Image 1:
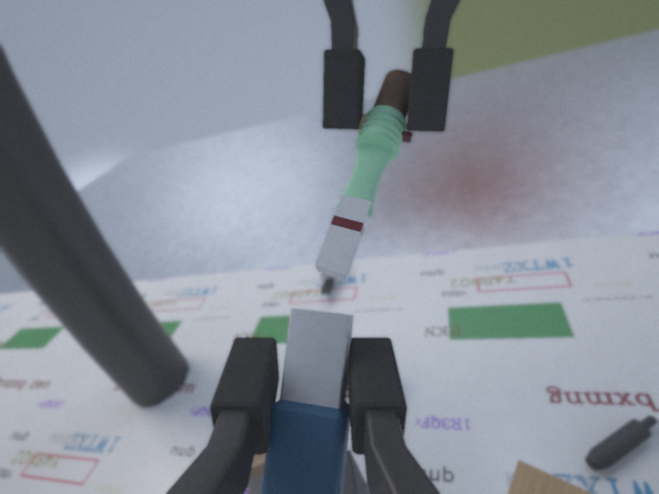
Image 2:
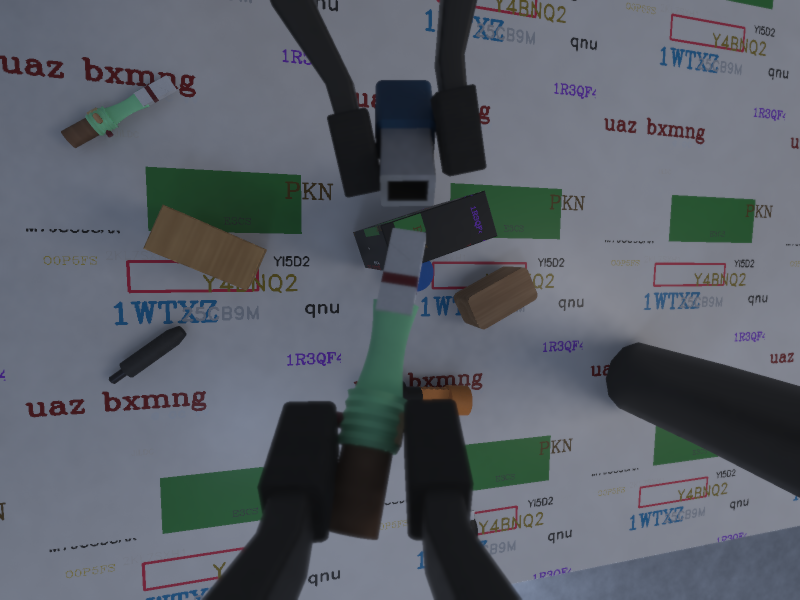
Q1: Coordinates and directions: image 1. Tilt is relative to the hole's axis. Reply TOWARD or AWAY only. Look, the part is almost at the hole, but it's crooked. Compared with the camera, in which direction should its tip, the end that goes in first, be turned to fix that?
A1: AWAY

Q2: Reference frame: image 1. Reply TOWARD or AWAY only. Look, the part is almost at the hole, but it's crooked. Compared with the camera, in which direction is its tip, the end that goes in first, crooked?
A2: TOWARD

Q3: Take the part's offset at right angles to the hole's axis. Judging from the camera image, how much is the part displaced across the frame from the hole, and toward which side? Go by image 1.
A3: 0.7 mm toward the right

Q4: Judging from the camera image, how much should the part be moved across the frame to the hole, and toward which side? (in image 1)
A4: 0.7 mm toward the left

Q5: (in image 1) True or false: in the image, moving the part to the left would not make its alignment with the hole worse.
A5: True

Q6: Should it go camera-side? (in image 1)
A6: Yes.

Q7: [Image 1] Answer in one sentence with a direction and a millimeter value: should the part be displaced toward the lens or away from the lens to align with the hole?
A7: It should be displaced 5.5 mm toward the lens.

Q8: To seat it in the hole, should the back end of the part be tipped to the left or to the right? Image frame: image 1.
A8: left

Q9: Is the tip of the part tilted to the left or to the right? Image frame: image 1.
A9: The tip is tilted to the left.

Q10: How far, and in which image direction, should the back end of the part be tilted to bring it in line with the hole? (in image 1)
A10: 13° to the left
